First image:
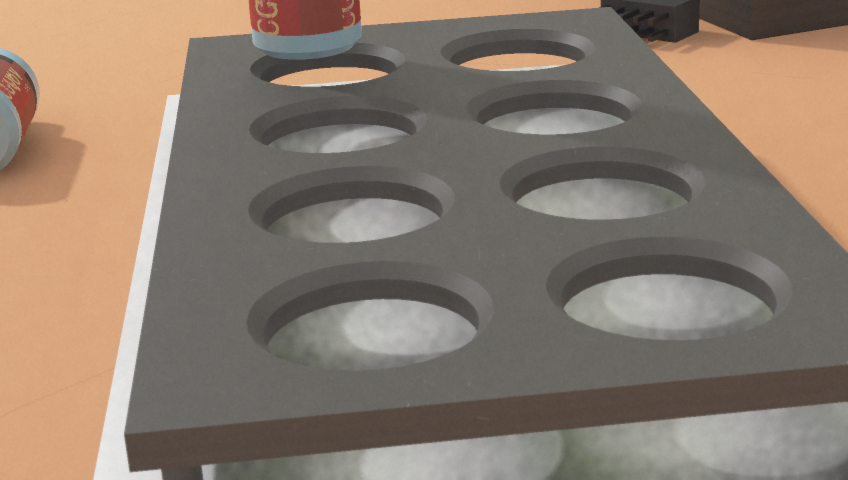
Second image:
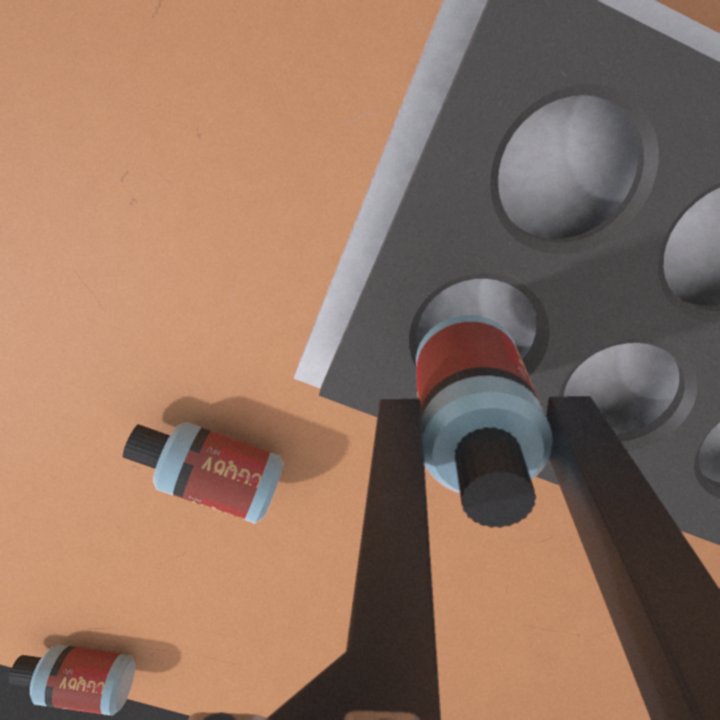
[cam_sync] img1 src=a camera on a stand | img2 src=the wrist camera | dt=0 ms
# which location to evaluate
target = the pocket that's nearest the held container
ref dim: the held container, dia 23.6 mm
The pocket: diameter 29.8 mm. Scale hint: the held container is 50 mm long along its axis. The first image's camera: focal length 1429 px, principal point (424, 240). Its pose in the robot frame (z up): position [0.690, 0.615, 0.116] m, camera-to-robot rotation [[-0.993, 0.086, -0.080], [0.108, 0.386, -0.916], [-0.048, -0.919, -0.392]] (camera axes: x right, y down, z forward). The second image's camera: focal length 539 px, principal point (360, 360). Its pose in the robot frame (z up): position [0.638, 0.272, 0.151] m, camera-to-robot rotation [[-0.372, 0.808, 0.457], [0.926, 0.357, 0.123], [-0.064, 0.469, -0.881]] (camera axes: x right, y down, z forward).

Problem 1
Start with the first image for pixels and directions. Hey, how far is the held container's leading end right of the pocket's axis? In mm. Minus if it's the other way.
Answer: -4.0
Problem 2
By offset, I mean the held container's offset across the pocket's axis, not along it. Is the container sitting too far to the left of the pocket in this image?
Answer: Yes
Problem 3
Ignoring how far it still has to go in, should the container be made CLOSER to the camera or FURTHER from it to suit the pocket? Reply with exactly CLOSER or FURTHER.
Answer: CLOSER
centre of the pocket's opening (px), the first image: (328, 63)
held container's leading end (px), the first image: (308, 46)
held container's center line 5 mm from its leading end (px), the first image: (306, 24)
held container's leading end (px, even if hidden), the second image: (465, 356)
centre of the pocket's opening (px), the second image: (478, 339)
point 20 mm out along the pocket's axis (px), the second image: (490, 381)
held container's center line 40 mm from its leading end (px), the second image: (489, 462)
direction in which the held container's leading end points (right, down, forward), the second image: [0.06, -0.47, 0.88]
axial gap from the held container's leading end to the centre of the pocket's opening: 3.5 mm
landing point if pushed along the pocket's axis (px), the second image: (463, 350)
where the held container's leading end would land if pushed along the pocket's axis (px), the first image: (309, 62)
